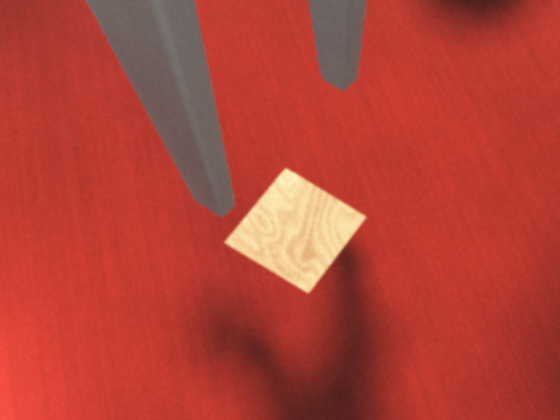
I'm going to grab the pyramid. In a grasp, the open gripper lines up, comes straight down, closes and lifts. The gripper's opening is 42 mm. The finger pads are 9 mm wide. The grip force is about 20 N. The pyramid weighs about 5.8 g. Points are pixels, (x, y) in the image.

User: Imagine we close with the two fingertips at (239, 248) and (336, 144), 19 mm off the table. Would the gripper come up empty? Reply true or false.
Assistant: false
